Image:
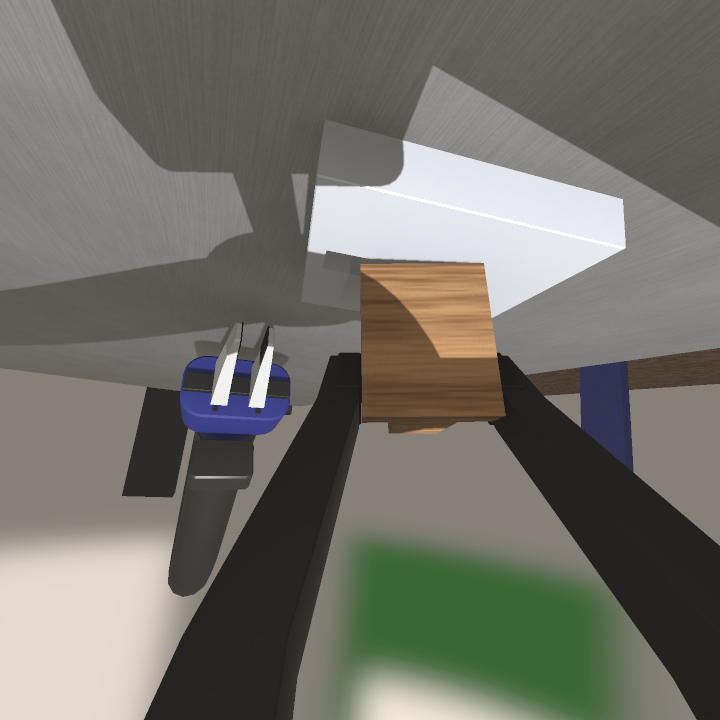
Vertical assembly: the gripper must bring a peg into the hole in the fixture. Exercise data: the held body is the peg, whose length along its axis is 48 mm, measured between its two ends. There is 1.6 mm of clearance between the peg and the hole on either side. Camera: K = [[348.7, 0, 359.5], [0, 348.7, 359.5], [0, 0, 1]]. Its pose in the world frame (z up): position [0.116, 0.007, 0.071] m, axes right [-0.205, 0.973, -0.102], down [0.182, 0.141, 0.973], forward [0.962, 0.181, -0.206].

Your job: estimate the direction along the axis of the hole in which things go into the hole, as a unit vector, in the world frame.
[0.00, 0.00, -1.00]
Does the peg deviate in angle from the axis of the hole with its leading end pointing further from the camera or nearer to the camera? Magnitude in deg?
6° further
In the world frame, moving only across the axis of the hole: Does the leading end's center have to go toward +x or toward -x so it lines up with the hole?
+x
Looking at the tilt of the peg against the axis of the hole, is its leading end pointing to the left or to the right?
left
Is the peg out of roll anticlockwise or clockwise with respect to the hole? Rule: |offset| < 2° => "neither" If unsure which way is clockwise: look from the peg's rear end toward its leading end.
anticlockwise
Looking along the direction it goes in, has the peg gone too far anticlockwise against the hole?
Yes
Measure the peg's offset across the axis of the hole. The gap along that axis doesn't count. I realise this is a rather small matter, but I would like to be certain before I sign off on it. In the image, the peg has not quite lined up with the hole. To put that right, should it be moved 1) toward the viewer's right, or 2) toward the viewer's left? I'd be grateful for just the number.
2
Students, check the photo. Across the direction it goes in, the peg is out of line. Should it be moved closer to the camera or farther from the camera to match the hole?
Farther
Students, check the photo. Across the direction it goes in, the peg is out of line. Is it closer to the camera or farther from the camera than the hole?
Closer
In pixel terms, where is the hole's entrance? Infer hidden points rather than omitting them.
(373, 287)
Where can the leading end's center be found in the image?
(413, 294)
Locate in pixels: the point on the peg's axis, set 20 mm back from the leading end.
(416, 345)
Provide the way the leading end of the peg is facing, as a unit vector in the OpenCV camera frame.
[-0.01, -0.95, 0.32]
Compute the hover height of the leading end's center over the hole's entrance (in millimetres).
4.5
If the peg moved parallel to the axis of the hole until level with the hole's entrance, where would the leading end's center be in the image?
(414, 282)
